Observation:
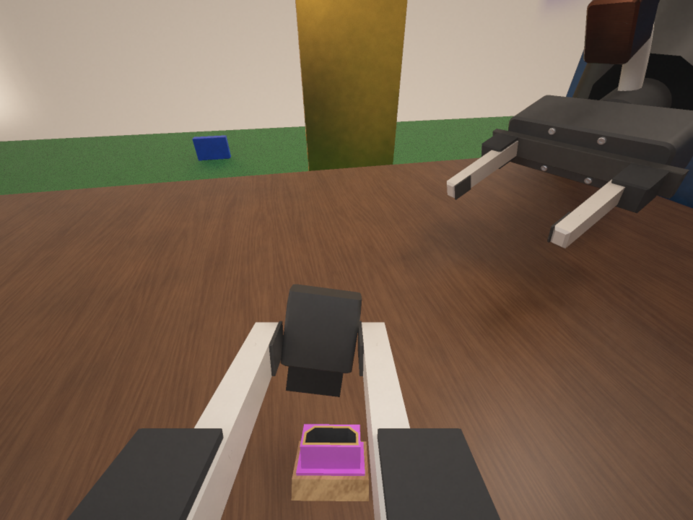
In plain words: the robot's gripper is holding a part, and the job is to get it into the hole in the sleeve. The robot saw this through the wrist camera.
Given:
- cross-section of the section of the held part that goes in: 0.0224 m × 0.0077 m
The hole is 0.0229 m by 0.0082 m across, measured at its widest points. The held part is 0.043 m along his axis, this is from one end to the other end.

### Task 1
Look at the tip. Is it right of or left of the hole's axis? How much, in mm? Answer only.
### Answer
Left, 7.1 mm

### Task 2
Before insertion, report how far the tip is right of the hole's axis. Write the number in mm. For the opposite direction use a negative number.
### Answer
-7.1

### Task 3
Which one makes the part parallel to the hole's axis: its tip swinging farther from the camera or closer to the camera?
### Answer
Farther

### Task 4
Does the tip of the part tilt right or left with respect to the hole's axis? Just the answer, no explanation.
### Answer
Left

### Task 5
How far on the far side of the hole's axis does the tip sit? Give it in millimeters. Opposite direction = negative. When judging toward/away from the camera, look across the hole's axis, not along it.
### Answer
-2.2

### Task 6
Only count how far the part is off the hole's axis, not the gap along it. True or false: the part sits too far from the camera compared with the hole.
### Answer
False

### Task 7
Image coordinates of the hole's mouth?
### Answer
(331, 435)

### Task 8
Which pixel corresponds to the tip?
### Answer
(313, 388)

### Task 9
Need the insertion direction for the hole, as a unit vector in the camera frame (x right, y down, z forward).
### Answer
[0.00, 0.96, 0.28]

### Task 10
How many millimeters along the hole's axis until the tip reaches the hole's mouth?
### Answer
27.9 mm

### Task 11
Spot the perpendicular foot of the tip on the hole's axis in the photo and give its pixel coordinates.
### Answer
(330, 384)

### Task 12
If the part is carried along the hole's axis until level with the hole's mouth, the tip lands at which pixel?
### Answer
(315, 440)
